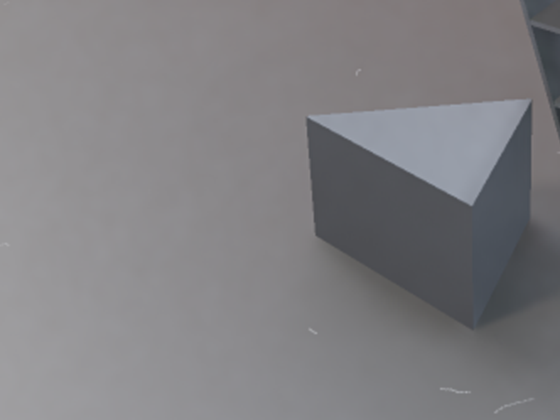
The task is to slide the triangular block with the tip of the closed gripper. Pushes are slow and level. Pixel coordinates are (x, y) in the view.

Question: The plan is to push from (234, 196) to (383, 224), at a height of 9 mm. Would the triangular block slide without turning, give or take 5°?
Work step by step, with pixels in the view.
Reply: In the view, it goes mostly right.
The center of mass is at (437, 200). Projected to the push's height, it's at (438, 234).
The push's line passes through the center of mass.
Pushing right, through the center of mass, slides it with almost no turn.
Answer: Yes.
